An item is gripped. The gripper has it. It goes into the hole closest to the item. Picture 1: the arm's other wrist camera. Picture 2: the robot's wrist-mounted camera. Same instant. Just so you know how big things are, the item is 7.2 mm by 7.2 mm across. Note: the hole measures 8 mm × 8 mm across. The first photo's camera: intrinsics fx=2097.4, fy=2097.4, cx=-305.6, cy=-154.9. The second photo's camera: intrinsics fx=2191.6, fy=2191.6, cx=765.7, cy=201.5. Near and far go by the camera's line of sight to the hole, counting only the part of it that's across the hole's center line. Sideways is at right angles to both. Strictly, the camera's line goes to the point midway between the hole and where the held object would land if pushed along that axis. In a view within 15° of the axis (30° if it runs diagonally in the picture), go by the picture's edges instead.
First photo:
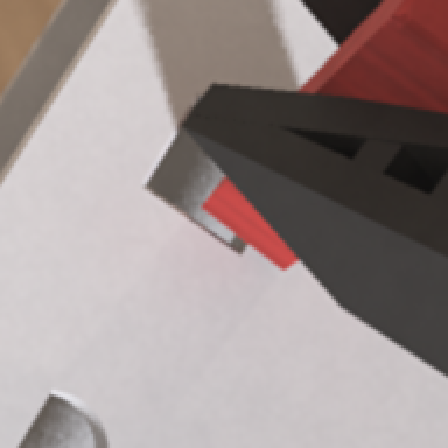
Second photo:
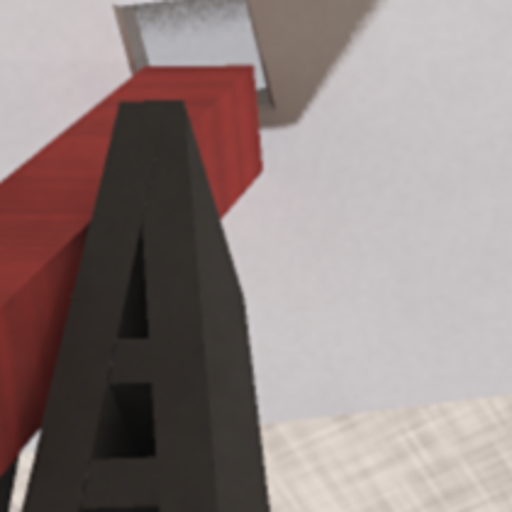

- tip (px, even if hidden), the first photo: (269,201)
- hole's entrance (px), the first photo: (220,171)
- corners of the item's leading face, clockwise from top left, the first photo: (258,140), (331,195), (280,264), (207,207)
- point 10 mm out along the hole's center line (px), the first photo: (272,152)
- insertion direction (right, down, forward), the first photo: [-0.12, 0.28, 0.95]
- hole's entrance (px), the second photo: (194,57)
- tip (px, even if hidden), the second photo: (205,117)
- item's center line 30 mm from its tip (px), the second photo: (51,266)
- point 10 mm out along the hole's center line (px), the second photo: (162,121)
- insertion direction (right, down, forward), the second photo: [-0.03, -0.45, 0.89]
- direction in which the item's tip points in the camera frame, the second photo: [0.03, -0.30, 0.95]
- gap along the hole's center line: 1 mm
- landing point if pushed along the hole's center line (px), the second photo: (208,111)
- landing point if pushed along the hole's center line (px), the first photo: (265,203)
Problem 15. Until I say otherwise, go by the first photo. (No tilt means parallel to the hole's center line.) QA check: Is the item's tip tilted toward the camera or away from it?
The tip is tilted 7.9° away from the camera.
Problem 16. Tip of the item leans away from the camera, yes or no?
Yes
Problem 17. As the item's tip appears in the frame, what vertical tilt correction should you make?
Tip tilted up
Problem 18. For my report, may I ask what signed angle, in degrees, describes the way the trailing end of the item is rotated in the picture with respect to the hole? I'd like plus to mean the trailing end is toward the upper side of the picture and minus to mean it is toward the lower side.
+6.5°
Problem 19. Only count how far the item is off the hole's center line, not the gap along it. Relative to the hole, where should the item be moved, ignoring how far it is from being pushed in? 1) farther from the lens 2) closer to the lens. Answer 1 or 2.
2
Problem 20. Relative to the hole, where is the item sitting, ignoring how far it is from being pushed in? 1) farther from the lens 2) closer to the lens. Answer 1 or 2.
1
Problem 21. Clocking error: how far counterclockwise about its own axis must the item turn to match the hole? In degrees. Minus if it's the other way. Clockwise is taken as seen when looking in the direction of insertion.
5.8
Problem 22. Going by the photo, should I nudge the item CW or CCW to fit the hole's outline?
Nudge it 5.8° CCW.
